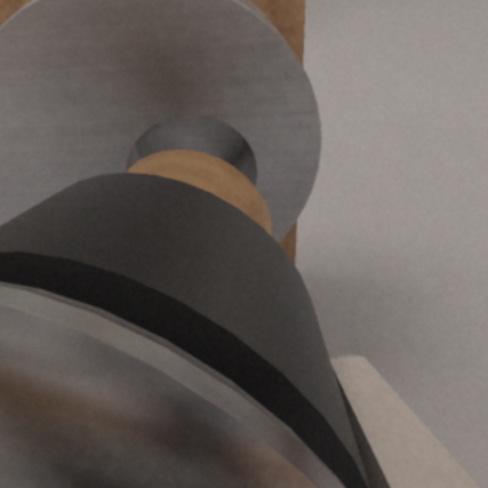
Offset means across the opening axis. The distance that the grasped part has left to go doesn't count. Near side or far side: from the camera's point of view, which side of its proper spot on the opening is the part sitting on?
Near side
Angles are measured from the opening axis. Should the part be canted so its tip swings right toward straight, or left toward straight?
Left
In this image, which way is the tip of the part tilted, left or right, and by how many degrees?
Right, 15.7 degrees
